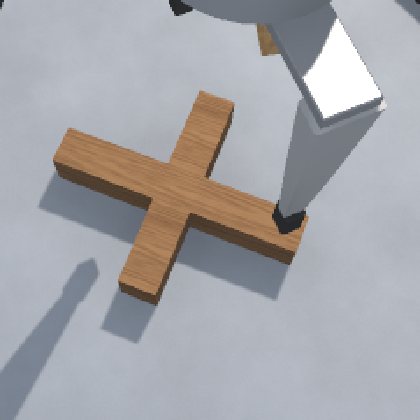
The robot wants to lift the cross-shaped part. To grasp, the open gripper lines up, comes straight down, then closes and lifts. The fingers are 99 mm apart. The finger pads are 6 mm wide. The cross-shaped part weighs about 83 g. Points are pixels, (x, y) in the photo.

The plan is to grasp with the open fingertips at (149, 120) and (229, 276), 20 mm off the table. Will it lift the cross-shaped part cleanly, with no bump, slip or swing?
Yes
